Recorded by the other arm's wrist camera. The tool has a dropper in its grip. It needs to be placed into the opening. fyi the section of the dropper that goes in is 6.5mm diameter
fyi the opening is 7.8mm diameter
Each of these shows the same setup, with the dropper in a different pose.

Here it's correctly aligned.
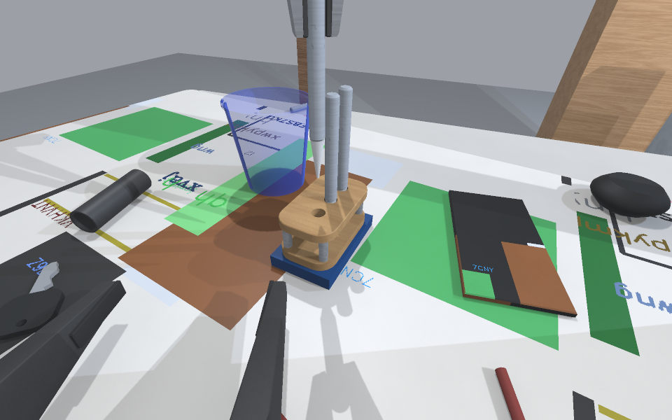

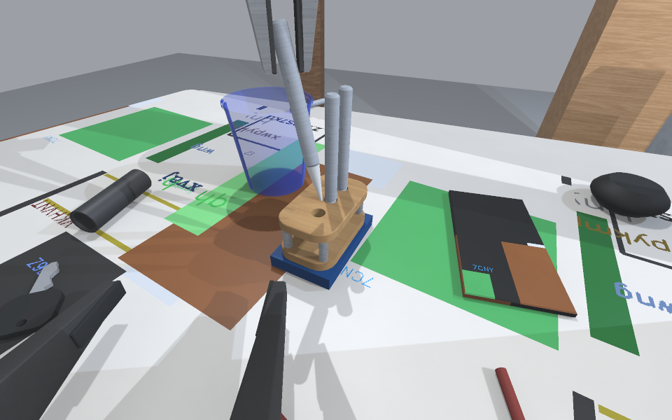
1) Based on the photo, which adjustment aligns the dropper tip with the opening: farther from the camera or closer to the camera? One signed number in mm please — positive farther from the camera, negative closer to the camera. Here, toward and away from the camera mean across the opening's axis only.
+4

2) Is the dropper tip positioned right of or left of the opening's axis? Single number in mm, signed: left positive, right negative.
-2

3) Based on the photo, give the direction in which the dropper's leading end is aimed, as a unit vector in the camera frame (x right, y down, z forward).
[0.18, 0.82, 0.54]

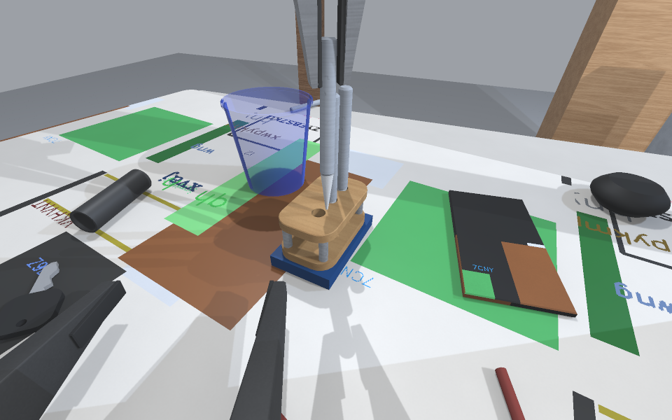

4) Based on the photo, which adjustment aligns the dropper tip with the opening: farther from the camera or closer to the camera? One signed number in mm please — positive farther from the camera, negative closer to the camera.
+1

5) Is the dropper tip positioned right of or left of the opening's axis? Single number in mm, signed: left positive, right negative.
-4

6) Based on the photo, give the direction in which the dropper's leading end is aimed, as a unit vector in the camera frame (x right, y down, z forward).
[-0.02, 0.86, 0.51]

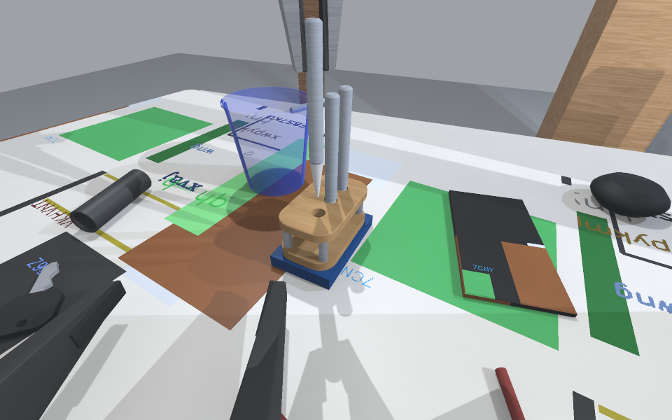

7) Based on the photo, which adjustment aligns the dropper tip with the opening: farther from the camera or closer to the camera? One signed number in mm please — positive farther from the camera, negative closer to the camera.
-1

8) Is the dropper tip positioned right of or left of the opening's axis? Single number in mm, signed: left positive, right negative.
0

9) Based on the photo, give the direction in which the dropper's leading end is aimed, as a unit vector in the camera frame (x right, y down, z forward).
[-0.02, 0.81, 0.59]

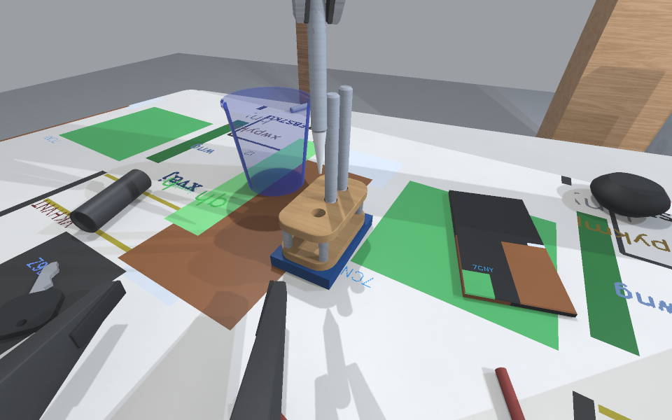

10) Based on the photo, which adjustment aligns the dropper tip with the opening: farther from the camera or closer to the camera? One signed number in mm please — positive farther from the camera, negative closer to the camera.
+4

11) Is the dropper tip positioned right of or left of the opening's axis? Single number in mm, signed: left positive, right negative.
-1

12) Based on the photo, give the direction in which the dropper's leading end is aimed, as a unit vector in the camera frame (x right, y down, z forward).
[0.00, 0.86, 0.51]

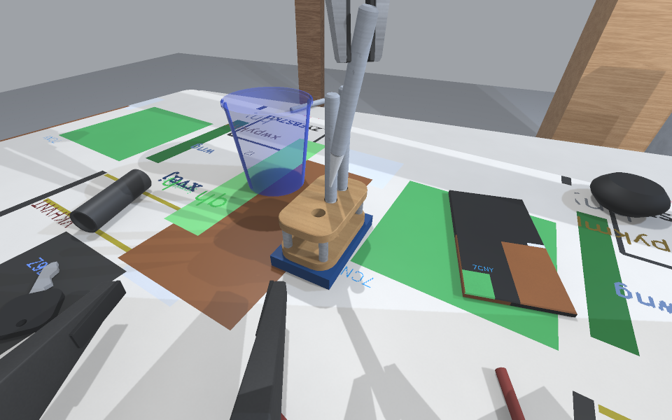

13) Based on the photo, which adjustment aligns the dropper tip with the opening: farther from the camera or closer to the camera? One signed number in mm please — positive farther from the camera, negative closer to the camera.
-1

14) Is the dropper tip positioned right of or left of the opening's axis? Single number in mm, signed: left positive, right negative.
-6

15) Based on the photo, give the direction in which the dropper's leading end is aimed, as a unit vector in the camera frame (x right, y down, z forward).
[-0.18, 0.71, 0.68]

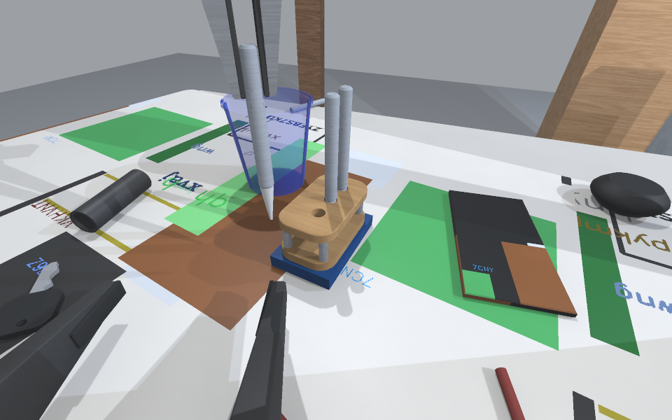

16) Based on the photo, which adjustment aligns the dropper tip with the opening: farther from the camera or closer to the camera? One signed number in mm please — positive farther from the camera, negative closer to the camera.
+5

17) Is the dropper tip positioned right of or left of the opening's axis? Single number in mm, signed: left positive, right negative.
+25

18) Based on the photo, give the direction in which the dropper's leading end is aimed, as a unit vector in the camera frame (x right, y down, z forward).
[-0.02, 0.80, 0.60]

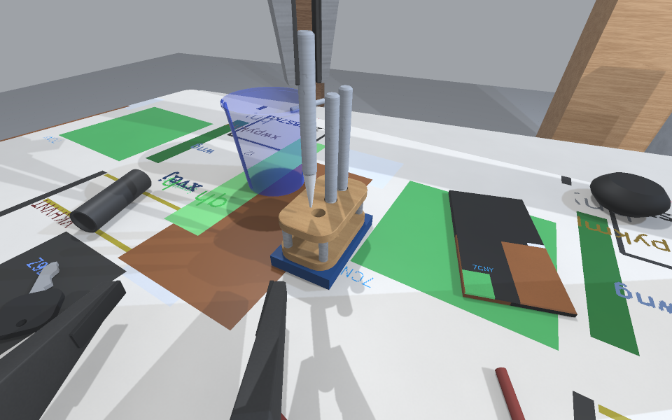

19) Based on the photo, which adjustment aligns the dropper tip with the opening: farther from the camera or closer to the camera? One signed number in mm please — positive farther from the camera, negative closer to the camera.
+3

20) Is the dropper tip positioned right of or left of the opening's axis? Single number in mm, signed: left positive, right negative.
+4

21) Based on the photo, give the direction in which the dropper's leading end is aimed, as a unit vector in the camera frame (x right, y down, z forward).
[-0.02, 0.80, 0.60]
